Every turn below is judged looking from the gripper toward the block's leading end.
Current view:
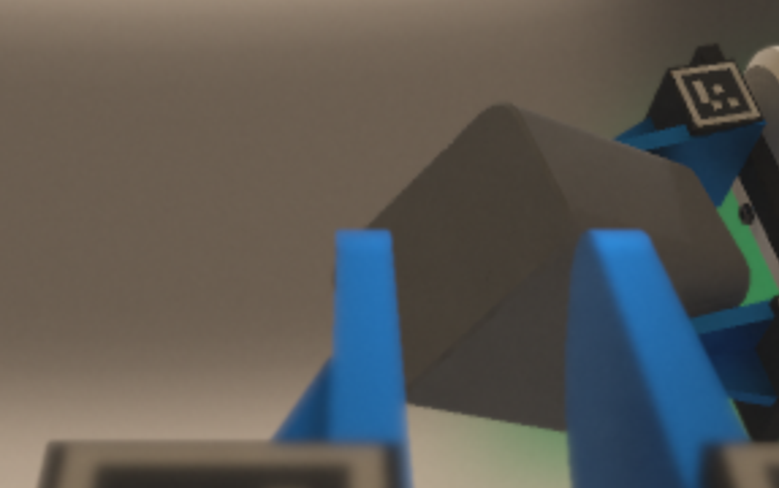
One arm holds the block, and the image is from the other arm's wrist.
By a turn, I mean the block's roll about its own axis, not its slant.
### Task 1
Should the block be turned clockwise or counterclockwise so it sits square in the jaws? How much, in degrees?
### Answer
counterclockwise, 6°

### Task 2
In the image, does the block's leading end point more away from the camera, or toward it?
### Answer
toward

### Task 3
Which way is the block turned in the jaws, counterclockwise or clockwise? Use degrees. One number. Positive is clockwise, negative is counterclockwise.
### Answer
6
